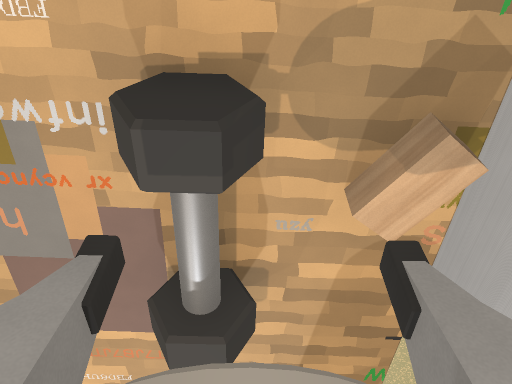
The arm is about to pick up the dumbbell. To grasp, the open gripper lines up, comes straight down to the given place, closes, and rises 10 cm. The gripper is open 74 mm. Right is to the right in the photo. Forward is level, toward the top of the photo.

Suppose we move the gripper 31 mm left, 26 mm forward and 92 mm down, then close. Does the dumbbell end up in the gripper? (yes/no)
no
